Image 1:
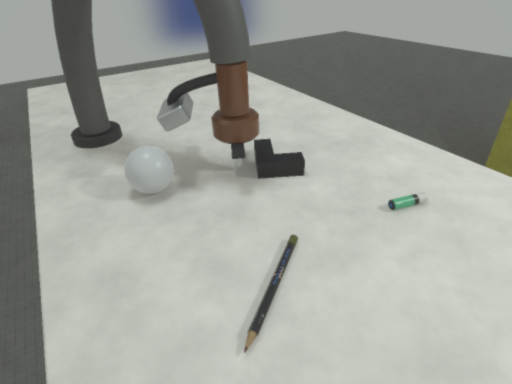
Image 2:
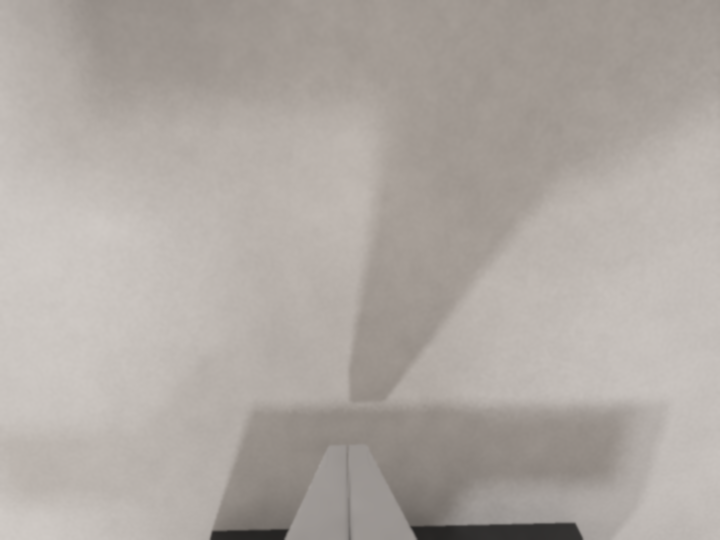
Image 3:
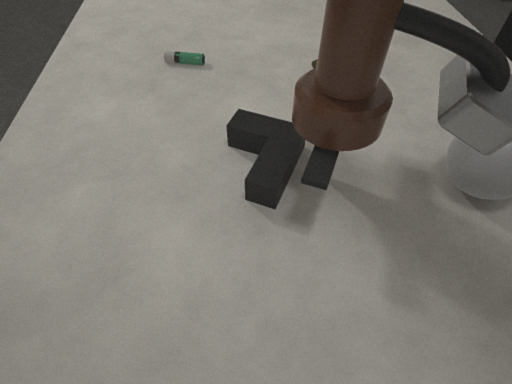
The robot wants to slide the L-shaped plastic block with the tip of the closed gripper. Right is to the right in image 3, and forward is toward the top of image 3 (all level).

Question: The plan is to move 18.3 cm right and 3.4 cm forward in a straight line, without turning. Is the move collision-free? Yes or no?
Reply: No
